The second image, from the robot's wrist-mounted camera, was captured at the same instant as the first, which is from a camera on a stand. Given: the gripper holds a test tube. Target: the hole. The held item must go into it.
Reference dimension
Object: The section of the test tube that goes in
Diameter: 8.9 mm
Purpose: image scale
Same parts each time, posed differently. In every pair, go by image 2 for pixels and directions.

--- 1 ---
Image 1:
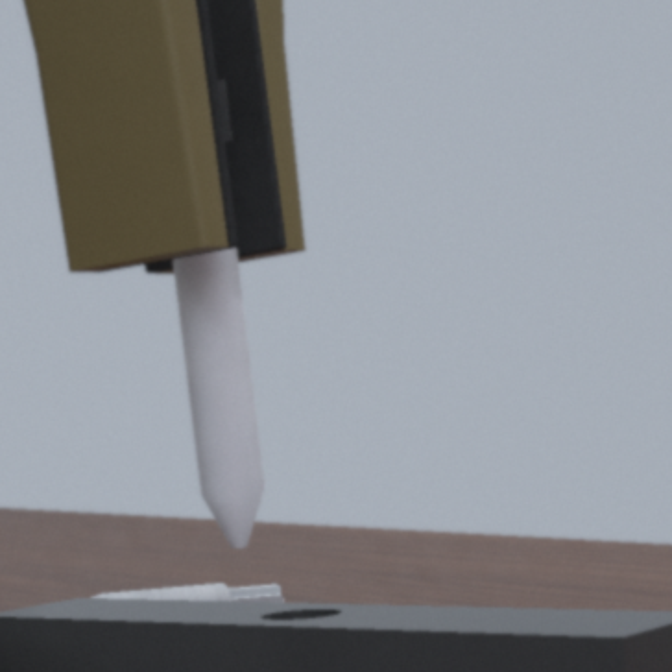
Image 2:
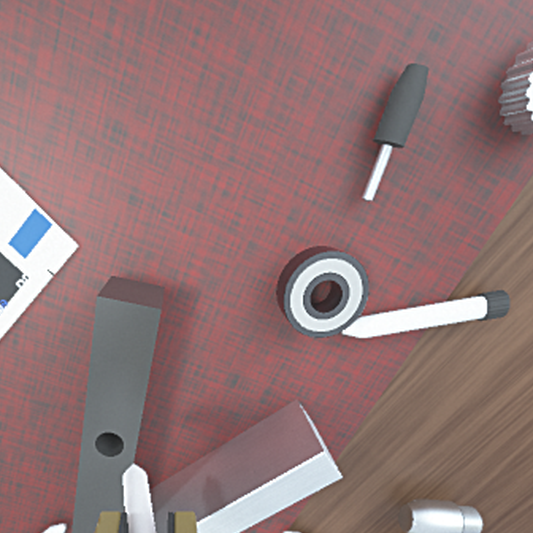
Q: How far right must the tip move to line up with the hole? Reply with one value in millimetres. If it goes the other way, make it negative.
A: -11
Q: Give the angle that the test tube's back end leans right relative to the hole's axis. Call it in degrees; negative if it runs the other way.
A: 8.2
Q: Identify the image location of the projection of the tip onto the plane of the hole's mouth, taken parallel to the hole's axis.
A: (135, 451)
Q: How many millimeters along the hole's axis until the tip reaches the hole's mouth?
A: 11 mm

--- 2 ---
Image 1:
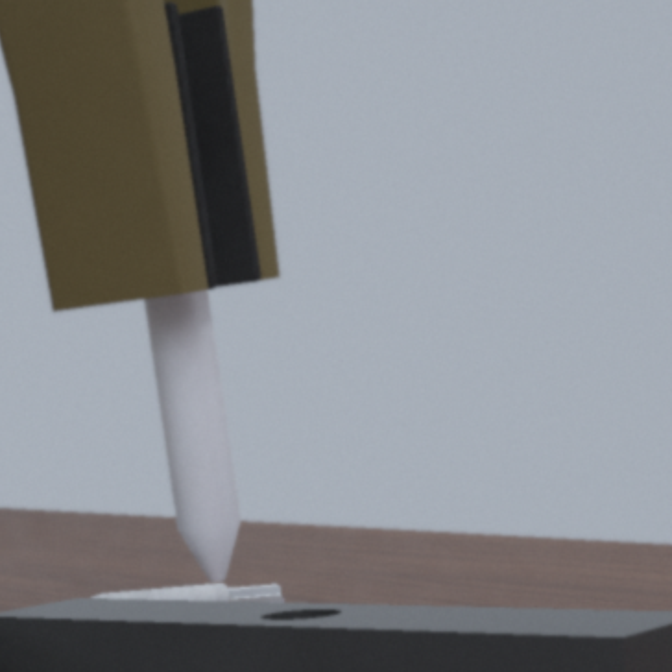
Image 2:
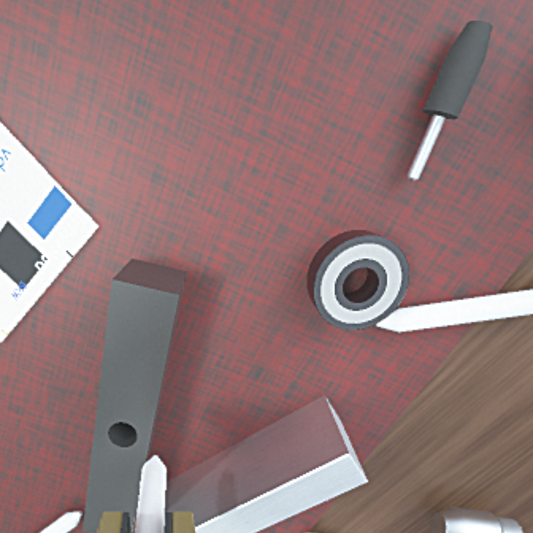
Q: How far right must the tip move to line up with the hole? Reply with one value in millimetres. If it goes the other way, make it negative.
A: -15
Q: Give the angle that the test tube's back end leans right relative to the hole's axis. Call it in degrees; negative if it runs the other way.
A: 5.2
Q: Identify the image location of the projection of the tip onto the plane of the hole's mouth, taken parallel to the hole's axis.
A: (157, 448)
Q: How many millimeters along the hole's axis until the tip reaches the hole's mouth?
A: 7 mm

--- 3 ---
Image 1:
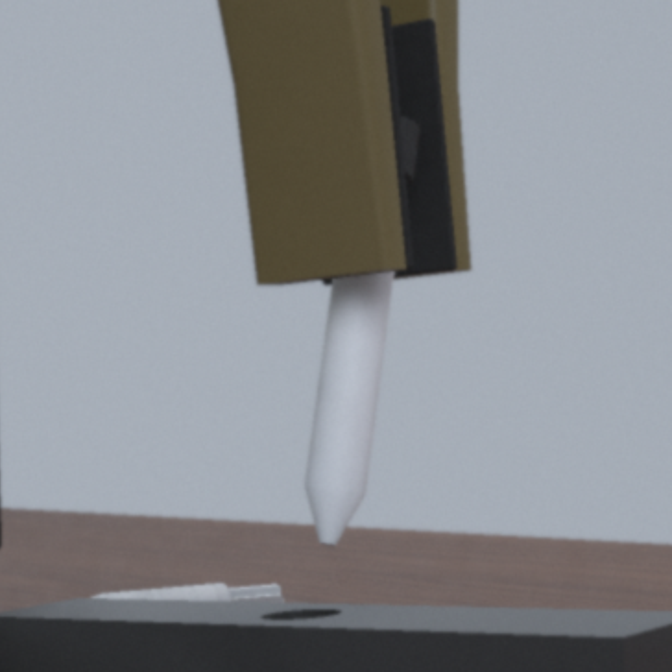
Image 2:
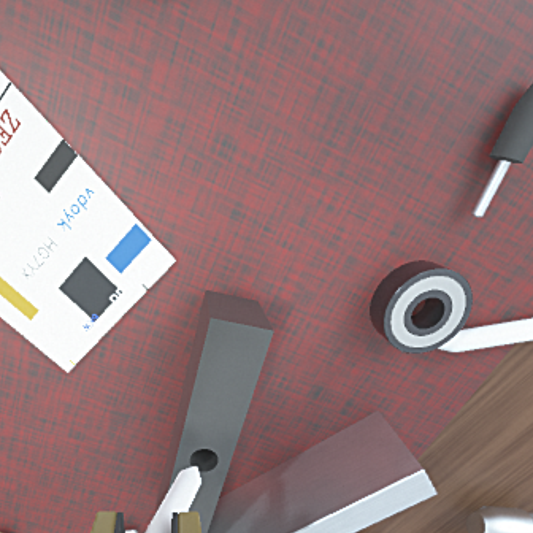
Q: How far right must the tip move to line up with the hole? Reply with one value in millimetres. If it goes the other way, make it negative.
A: 4
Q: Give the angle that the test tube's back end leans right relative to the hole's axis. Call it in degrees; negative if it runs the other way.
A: -16.6
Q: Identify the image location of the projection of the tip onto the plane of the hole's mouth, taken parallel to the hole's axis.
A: (194, 454)
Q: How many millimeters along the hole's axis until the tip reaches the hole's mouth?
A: 10 mm

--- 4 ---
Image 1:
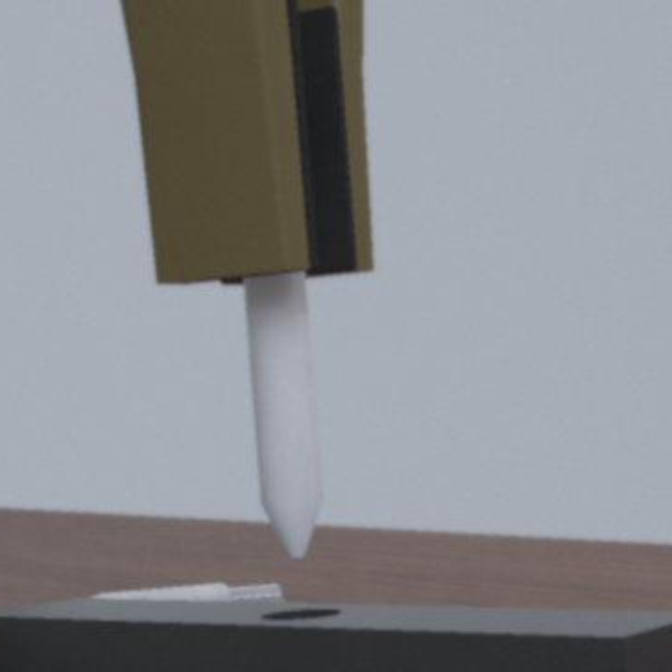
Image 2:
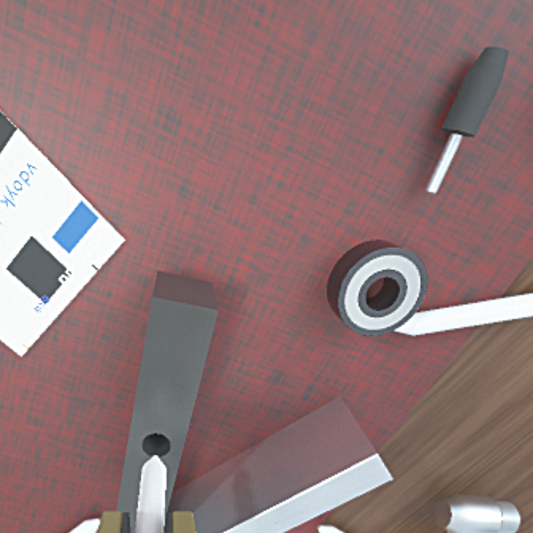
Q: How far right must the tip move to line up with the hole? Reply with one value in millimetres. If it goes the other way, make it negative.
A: 0
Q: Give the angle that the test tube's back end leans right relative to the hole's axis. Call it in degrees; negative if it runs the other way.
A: 0.0
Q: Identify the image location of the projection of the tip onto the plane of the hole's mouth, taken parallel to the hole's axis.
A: (156, 445)
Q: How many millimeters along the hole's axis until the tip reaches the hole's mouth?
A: 8 mm
